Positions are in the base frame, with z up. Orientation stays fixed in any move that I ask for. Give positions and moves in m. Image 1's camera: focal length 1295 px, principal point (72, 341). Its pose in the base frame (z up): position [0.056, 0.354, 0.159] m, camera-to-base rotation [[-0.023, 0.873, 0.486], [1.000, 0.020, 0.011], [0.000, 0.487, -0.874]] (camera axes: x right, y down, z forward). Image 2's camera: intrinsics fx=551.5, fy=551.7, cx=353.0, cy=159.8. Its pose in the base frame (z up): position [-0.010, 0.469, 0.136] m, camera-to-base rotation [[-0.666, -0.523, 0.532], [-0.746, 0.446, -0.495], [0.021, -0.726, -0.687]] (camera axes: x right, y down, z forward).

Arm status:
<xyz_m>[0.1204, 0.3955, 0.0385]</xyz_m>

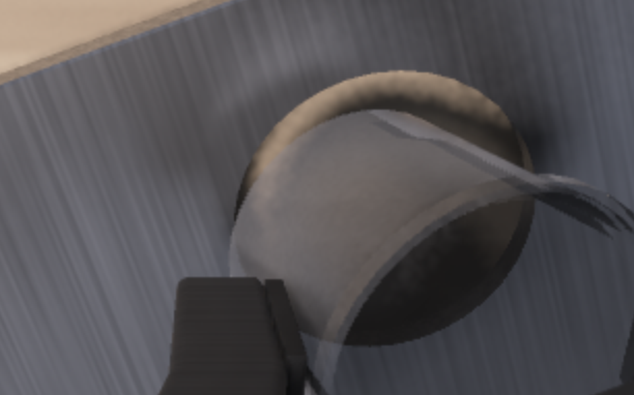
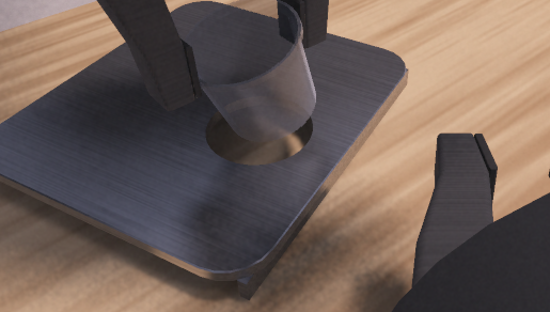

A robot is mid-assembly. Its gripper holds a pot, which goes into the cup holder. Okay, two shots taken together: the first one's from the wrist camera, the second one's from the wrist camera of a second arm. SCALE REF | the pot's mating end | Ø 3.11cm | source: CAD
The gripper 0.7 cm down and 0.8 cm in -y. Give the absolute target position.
[0.1204, 0.3875, 0.0315]
